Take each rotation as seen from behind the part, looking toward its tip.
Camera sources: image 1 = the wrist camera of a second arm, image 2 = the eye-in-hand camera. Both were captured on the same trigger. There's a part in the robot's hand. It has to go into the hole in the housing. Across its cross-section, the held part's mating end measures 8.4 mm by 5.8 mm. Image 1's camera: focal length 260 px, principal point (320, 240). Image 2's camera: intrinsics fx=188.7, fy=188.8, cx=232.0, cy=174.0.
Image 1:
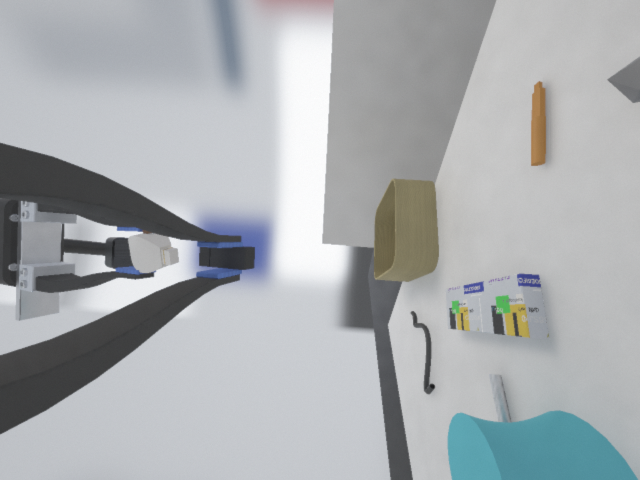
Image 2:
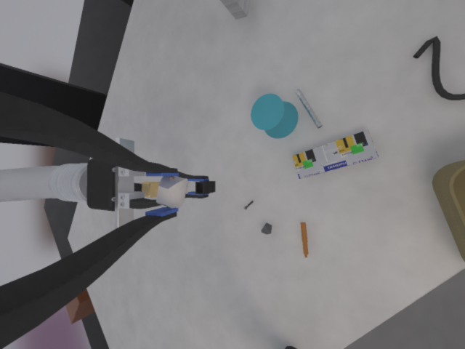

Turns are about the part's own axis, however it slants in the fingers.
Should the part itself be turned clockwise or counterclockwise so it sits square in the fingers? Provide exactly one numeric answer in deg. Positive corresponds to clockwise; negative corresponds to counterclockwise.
-15
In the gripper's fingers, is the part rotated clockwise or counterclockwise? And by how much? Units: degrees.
15° clockwise
